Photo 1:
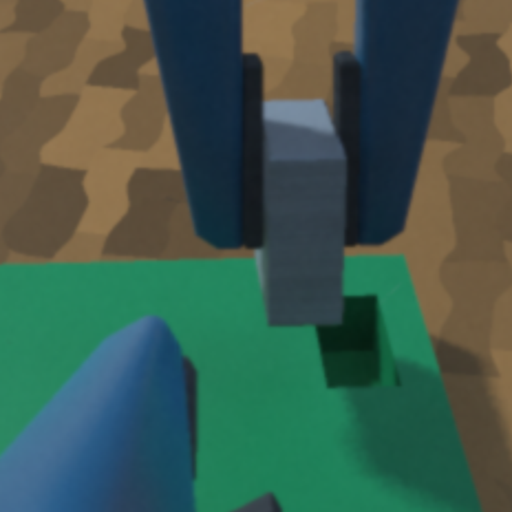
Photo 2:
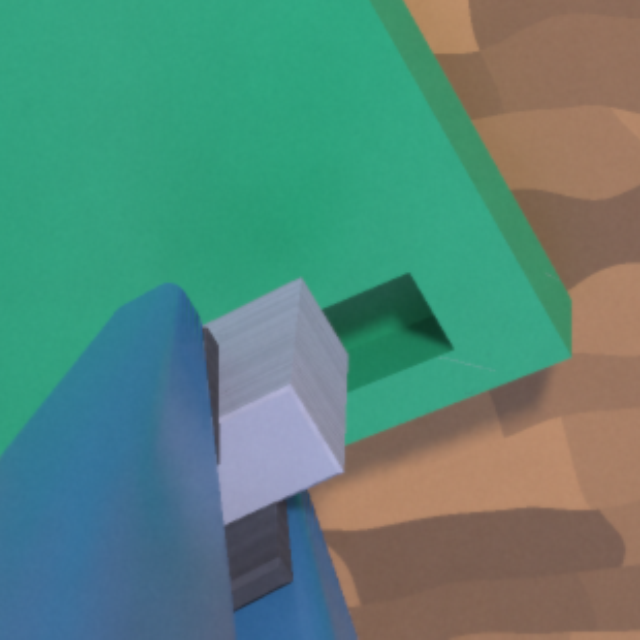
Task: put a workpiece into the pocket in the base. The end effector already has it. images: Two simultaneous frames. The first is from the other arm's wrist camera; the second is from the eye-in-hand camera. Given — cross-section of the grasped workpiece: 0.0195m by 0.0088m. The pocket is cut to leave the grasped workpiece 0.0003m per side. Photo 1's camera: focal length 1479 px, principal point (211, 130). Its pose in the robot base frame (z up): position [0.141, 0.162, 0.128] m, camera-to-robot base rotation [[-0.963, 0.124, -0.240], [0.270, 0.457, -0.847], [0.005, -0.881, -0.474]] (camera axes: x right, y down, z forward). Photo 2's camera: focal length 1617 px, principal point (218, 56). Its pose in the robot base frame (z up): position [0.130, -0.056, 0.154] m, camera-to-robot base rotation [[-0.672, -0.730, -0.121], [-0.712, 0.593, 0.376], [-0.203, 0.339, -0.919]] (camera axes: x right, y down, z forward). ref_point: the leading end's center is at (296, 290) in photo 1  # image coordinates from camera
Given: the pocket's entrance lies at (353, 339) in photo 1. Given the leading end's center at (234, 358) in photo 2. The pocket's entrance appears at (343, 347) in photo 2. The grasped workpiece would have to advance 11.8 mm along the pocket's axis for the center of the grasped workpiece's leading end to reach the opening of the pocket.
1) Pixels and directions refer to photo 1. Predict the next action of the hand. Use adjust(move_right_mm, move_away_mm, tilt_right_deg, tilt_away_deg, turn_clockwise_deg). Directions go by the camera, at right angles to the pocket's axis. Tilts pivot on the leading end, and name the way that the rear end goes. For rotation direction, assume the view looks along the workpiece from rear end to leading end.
adjust(7.6, 6.6, 1, -8, 0)

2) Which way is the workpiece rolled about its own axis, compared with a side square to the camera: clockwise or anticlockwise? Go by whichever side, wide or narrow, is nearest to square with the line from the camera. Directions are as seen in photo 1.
Anticlockwise
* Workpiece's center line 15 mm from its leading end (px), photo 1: (297, 179)
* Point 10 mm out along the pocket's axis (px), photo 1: (357, 276)
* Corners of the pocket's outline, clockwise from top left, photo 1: (309, 296), (377, 294), (401, 385), (326, 388)
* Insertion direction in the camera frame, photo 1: [0.00, 0.88, 0.47]
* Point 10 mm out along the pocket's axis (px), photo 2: (329, 400)
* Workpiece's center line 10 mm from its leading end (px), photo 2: (224, 409)
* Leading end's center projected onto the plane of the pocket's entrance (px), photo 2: (256, 298)
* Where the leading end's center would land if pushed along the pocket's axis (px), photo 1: (293, 366)

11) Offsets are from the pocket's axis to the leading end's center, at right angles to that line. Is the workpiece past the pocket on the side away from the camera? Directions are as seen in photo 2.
No
